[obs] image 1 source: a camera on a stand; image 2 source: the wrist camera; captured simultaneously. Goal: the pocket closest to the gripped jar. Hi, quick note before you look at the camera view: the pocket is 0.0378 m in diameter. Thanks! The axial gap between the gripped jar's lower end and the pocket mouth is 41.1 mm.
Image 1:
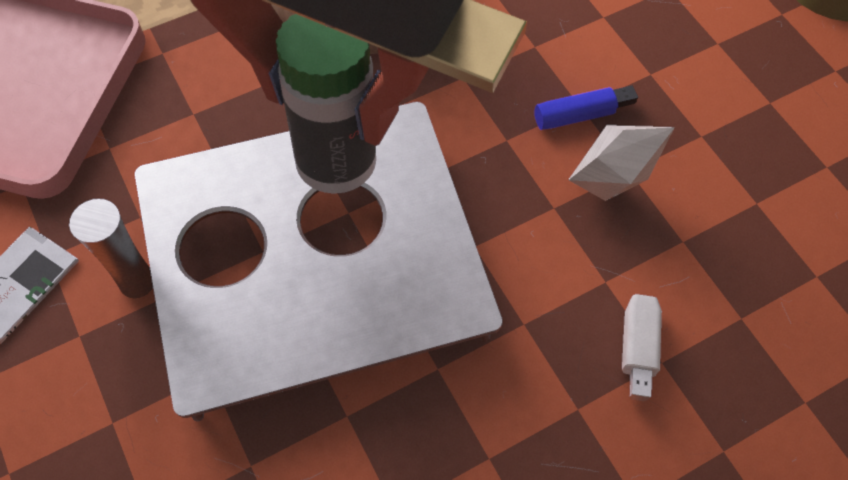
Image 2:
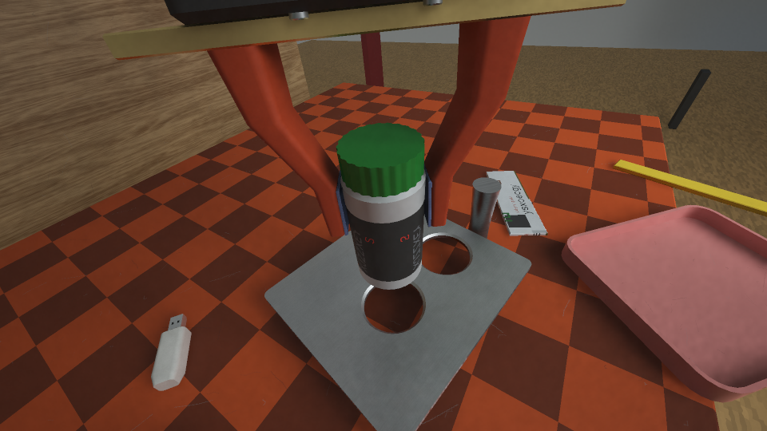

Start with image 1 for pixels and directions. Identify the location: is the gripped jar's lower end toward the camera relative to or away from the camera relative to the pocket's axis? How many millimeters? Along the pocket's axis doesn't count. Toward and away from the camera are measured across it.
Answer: away, 2.5 mm

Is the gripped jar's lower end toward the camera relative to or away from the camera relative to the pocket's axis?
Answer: away

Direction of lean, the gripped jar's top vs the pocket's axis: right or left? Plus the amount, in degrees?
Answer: right, 1°

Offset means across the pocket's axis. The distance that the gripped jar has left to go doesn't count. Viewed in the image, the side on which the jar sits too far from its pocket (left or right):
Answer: Right

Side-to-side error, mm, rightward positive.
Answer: 1.2 mm

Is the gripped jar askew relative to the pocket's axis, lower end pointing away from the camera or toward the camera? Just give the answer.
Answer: toward

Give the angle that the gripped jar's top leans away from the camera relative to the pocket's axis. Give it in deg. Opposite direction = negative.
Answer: 3
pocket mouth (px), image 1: (341, 216)
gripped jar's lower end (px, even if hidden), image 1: (336, 162)
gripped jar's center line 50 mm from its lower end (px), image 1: (327, 81)
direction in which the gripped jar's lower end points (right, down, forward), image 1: [-0.03, 0.50, 0.87]
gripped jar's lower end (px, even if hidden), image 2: (390, 264)
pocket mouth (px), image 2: (393, 302)
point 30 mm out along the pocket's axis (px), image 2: (390, 273)
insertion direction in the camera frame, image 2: [0.08, 0.75, 0.65]
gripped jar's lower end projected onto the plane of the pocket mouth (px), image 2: (394, 306)
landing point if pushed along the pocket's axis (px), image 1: (343, 210)
